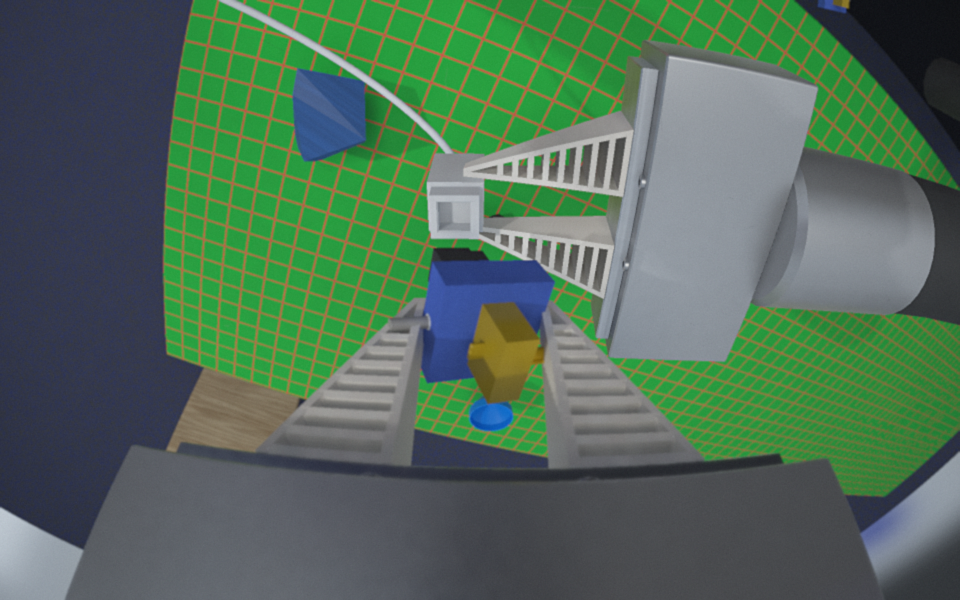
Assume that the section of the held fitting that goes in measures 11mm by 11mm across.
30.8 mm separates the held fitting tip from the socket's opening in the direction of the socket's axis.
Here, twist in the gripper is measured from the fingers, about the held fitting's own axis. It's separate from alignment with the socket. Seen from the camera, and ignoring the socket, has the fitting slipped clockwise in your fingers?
Yes

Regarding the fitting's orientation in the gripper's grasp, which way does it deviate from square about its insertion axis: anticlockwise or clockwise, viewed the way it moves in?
Clockwise

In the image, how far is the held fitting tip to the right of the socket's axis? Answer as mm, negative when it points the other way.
-0.3

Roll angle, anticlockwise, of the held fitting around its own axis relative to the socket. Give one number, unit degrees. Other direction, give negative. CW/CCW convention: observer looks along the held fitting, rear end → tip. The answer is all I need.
-12

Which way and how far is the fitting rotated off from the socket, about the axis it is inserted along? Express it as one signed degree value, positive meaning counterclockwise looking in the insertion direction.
-12°

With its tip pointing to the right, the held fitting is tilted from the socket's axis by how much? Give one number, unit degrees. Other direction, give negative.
-22

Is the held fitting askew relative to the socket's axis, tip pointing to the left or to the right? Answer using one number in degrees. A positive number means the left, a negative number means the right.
22

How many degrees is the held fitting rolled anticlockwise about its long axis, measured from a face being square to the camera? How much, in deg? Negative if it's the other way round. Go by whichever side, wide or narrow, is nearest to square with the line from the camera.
-35

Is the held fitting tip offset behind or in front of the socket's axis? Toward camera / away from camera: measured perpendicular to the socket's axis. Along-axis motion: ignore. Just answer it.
in front

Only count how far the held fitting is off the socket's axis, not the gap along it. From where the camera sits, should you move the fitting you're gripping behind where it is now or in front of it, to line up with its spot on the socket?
Behind
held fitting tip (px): (447,263)
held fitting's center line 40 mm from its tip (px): (500,351)
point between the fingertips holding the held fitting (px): (482,306)
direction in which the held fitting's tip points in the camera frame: [-0.36, -0.58, 0.73]
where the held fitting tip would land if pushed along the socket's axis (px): (453,214)
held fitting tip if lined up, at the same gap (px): (448,266)
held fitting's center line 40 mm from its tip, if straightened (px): (435,359)
